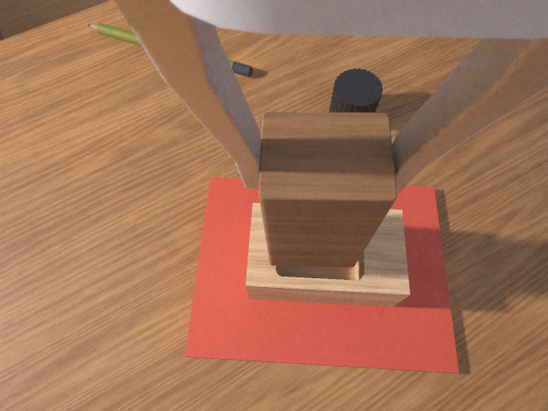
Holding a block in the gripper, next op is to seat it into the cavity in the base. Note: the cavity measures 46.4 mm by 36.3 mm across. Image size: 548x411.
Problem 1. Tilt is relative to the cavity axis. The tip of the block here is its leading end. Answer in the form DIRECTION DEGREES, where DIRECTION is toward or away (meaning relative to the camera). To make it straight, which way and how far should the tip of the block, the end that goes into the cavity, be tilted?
toward 1.9
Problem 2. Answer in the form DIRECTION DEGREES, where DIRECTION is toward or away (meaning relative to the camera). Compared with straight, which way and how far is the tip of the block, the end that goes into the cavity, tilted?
away 1.9
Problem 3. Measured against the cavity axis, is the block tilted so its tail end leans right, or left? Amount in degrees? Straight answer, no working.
0.9 deg left
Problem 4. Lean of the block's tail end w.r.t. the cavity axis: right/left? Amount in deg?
0.9 deg left
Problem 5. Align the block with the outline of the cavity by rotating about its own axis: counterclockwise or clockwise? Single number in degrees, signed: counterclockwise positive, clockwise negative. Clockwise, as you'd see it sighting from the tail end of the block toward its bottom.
-1.4
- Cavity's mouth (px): (320, 245)
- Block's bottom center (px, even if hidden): (311, 235)
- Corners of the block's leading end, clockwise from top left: (272, 206), (351, 208), (354, 266), (270, 265)
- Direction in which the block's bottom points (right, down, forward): [0.03, 0.40, 0.91]
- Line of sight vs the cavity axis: 19.9 deg
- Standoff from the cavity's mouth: 12 mm
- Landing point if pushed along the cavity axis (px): (310, 243)
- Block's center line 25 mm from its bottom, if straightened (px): (316, 216)
